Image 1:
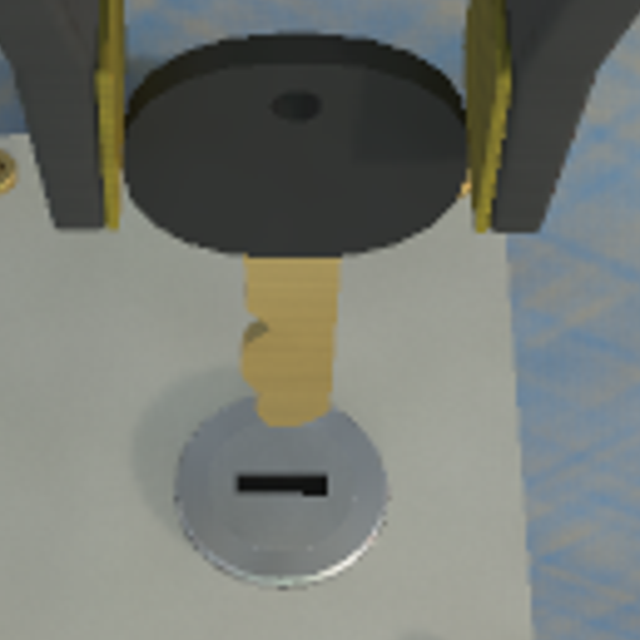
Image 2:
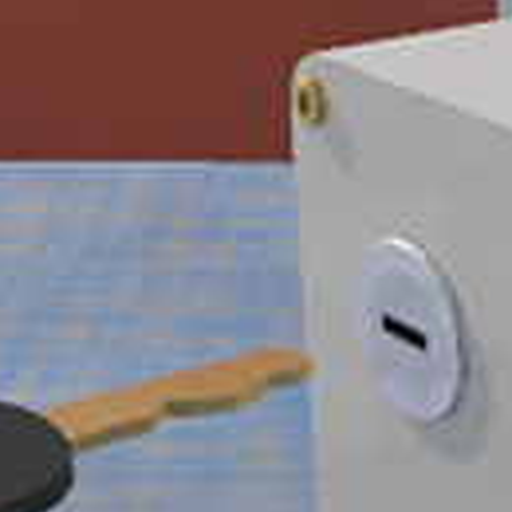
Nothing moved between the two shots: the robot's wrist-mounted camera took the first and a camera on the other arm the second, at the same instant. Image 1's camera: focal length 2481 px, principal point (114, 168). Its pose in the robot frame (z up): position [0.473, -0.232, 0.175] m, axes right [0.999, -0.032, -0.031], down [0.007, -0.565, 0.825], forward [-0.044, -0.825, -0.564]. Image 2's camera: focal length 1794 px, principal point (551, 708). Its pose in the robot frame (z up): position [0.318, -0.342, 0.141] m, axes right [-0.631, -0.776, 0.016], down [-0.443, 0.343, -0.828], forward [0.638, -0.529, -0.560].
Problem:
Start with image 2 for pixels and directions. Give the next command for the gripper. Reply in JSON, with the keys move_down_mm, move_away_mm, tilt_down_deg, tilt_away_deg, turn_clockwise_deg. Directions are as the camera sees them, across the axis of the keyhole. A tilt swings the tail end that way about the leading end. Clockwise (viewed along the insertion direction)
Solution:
{"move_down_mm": -0.2, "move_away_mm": 0.1, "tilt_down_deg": 0, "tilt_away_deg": 0, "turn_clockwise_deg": 0}
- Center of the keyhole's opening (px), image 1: (281, 484)
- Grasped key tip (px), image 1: (282, 418)
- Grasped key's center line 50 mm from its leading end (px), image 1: (296, 110)
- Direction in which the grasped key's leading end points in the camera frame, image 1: [0.04, 0.57, 0.82]
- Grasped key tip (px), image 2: (306, 362)
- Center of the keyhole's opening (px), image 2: (404, 332)
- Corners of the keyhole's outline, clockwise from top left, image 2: (382, 311), (427, 335), (428, 354), (382, 330)
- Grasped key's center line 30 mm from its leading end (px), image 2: (57, 433)
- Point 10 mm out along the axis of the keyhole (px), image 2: (331, 353)
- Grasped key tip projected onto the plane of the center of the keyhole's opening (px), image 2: (405, 334)
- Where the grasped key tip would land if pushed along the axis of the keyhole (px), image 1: (279, 483)

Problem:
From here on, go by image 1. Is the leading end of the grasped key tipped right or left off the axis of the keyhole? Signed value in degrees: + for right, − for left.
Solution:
0
